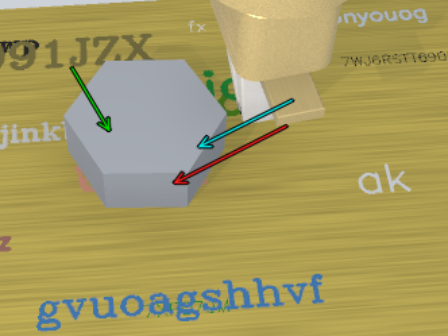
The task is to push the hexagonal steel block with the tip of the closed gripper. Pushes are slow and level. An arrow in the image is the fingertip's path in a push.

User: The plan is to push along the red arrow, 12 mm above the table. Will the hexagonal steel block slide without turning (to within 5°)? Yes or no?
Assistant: No
